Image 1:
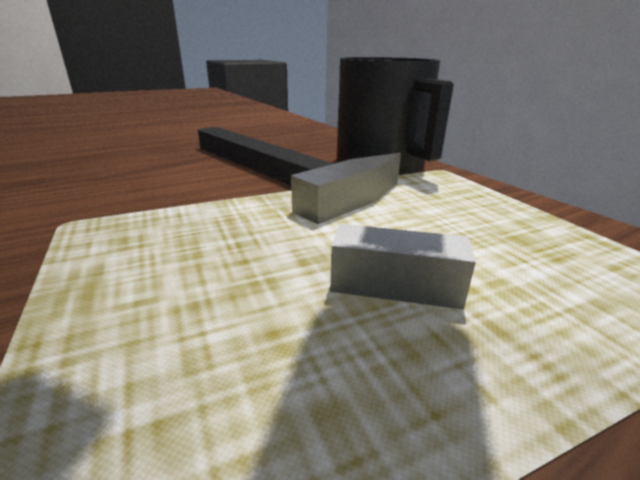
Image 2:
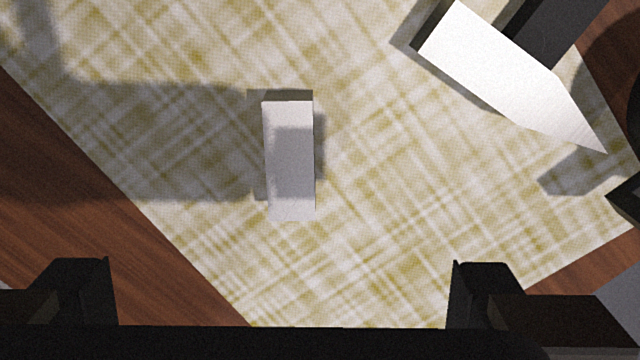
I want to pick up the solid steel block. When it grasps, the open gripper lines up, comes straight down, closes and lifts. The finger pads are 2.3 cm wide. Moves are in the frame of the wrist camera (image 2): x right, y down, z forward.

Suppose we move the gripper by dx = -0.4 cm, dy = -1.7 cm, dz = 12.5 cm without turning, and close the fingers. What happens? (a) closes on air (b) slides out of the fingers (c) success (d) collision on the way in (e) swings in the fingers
c

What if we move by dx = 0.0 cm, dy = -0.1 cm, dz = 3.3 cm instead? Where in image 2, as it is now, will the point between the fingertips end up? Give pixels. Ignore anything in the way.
(288, 268)

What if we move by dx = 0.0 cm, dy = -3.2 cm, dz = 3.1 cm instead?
(288, 180)

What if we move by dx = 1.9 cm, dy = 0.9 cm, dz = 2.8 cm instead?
(344, 301)

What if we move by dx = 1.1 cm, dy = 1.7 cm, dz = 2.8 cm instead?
(319, 325)
